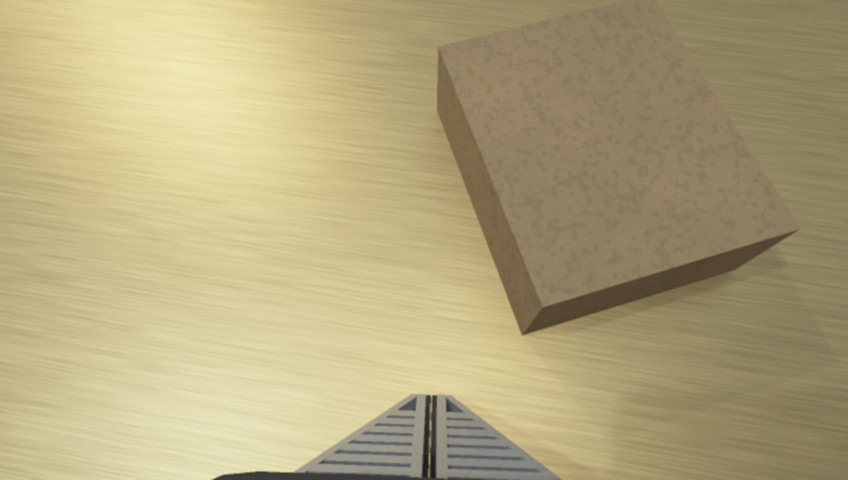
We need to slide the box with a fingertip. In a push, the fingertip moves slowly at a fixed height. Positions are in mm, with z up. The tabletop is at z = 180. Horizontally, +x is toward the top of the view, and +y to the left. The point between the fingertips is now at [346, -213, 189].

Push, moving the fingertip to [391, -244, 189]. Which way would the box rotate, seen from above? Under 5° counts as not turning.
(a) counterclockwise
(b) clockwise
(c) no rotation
a

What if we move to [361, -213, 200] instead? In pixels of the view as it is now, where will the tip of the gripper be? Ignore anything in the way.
[430, 343]

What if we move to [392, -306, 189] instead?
[745, 243]

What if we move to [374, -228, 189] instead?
[480, 303]

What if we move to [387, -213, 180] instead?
[430, 269]

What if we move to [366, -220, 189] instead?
[455, 332]
